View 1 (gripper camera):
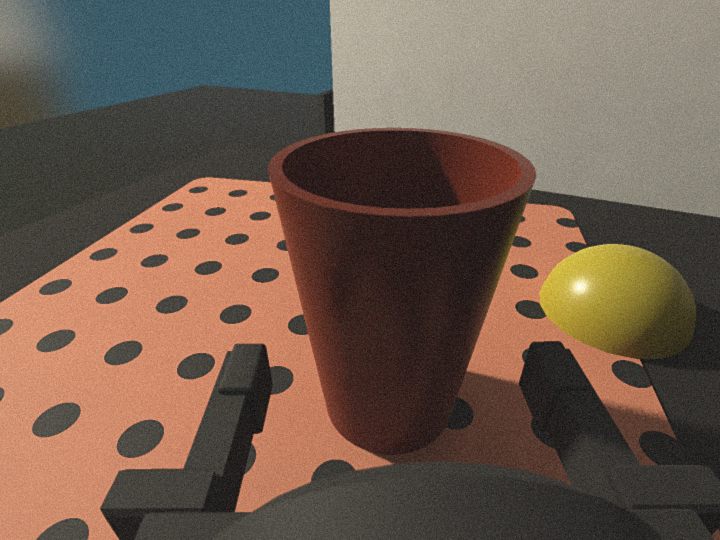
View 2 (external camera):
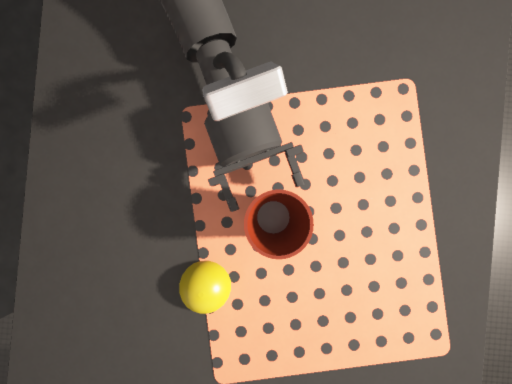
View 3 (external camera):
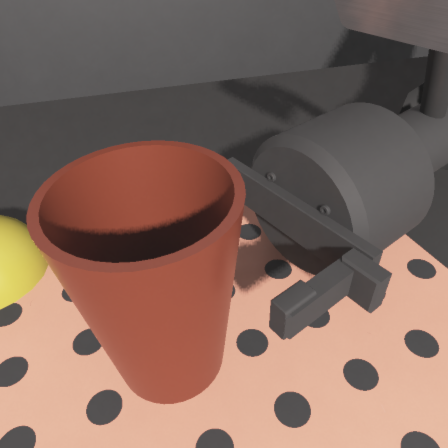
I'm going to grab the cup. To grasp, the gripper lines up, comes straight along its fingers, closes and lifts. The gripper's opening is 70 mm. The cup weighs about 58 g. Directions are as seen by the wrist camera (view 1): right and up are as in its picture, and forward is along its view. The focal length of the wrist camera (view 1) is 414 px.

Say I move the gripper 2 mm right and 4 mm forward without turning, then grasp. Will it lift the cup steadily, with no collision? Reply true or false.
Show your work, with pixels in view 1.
Open fingertips: (280, 362) and (525, 360)
Their height above the table: 43 mm
Way in: clear.
The fingers overlap it by 6 mm from their tips.
They meet a corner or a slope.
That's too steep for friction to hold.
Answer: false

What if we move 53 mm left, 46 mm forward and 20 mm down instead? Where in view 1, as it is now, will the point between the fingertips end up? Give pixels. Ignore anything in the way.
(250, 388)

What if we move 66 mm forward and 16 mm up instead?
(383, 292)

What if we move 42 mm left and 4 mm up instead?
(246, 351)

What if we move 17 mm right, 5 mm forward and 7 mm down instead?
(455, 386)

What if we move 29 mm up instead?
(395, 260)
